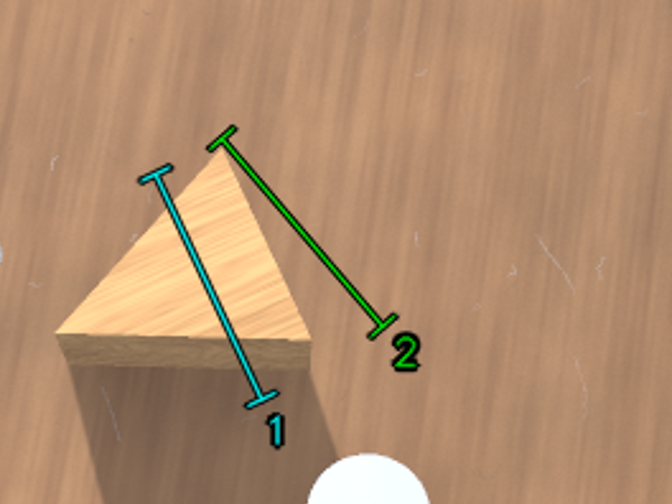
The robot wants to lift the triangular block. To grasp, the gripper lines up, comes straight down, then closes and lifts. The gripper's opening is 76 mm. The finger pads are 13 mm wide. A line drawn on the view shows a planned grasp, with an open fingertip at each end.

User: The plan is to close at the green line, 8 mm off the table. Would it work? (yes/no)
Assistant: no
